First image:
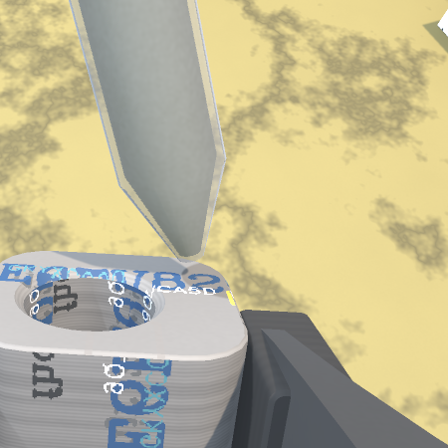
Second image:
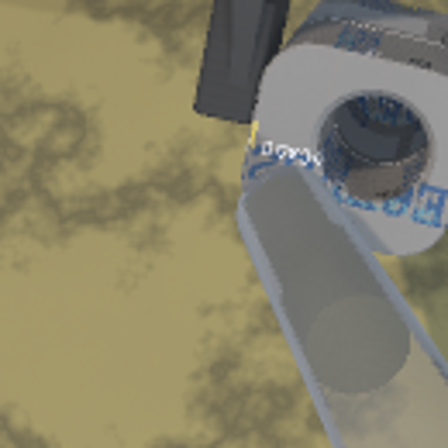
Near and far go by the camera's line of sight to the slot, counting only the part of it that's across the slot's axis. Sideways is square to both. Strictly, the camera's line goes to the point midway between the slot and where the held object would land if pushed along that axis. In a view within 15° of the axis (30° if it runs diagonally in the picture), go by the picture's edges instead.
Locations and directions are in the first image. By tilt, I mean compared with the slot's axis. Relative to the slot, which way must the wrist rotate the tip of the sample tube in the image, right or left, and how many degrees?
Left, 17 degrees
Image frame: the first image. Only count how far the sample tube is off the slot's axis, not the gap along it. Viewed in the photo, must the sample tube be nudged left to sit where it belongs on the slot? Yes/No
Yes
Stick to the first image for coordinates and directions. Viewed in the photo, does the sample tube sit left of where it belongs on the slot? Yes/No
No
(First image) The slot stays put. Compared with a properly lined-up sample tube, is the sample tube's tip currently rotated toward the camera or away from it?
The tip is rotated 5° away from the camera.
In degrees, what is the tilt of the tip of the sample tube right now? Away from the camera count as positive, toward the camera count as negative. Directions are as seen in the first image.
+5°
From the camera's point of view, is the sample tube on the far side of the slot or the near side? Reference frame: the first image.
The far side
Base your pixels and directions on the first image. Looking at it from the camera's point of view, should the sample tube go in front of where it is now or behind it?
front
